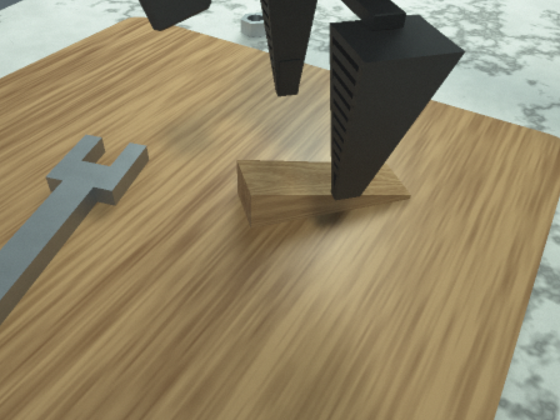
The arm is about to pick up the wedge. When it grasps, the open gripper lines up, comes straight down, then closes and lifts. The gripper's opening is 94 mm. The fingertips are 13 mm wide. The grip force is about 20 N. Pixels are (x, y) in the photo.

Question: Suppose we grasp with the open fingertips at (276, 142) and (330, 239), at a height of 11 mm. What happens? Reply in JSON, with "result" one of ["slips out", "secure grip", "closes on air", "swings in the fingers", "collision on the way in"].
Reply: {"result": "secure grip"}
